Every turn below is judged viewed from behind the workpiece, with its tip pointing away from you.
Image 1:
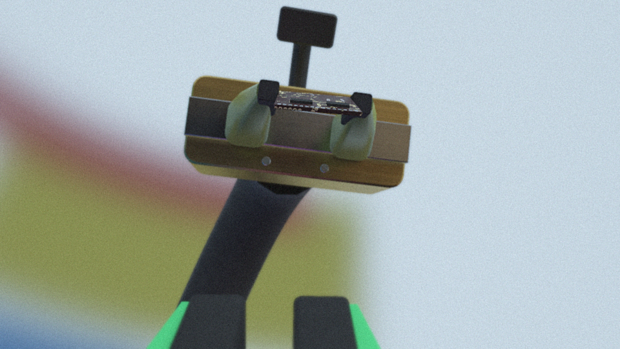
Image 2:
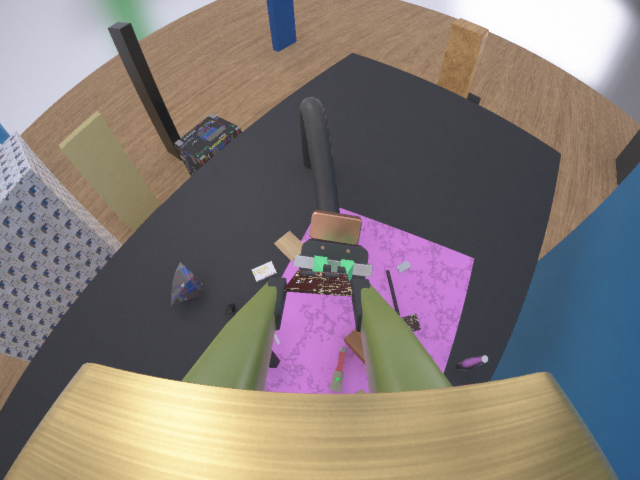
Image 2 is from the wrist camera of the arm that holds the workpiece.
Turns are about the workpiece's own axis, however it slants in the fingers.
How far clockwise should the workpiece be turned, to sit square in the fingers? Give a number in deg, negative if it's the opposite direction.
-3
